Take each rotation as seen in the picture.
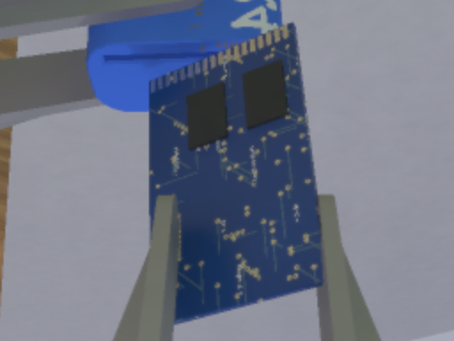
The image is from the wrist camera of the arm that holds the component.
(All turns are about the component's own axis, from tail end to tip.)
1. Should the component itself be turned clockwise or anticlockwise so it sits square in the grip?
Clockwise
